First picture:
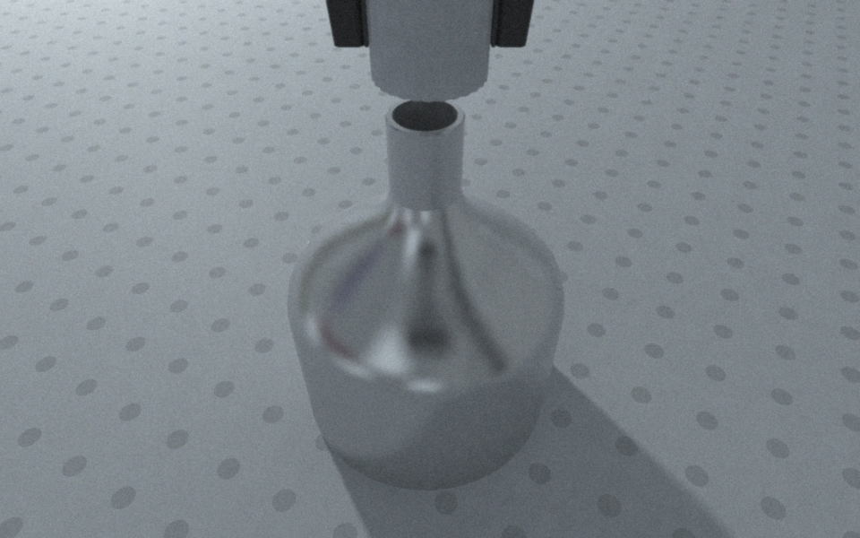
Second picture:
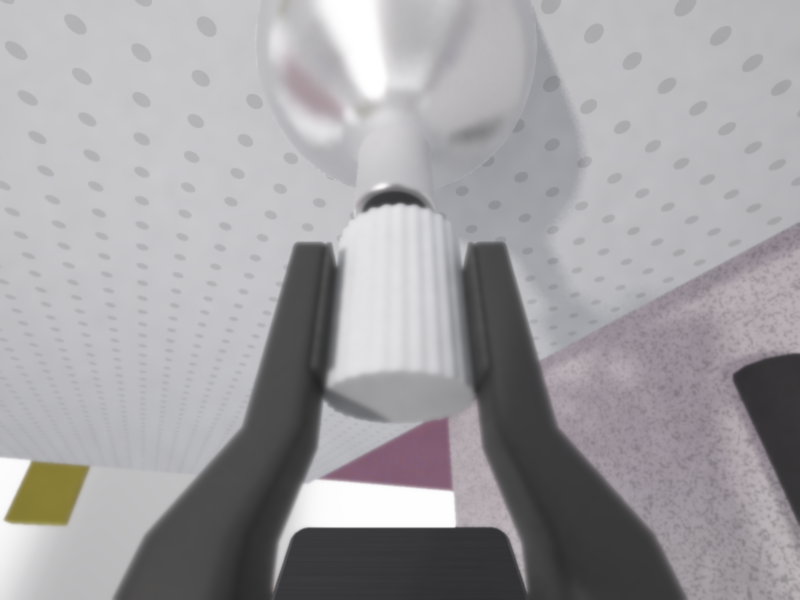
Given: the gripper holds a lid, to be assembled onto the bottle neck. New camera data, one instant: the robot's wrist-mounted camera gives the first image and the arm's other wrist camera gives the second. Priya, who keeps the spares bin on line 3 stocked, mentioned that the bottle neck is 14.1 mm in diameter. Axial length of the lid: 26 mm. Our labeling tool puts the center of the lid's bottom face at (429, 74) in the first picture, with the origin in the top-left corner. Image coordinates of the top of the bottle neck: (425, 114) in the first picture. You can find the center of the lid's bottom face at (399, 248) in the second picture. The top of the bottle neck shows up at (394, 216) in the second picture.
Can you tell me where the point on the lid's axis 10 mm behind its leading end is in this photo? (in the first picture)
(429, 11)

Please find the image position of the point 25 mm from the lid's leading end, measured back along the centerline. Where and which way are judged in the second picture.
(399, 396)

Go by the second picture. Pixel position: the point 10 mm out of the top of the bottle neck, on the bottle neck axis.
(394, 262)

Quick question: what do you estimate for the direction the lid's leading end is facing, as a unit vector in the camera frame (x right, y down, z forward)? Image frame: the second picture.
[0.00, -0.83, 0.55]

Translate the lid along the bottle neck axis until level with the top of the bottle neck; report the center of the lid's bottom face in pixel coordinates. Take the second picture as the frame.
(399, 216)

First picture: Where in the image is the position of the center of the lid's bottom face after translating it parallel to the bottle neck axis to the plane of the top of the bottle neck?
(429, 114)

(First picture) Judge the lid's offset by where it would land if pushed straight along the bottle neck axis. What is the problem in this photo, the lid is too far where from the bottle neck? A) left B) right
B

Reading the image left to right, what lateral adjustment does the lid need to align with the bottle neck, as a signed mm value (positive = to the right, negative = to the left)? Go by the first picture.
-0.8 mm

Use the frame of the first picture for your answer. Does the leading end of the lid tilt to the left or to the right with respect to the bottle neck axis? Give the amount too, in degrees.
0 degrees

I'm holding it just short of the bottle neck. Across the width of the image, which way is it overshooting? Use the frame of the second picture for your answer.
To the right.

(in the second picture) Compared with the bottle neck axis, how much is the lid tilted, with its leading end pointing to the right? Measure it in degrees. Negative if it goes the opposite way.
0
